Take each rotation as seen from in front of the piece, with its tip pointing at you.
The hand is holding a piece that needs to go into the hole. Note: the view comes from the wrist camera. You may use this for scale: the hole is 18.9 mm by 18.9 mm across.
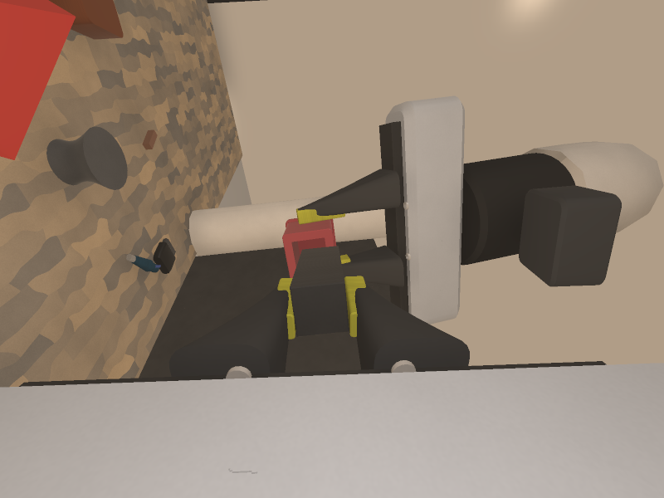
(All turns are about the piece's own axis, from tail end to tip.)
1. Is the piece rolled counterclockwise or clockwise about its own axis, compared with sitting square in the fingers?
clockwise

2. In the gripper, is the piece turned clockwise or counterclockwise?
clockwise
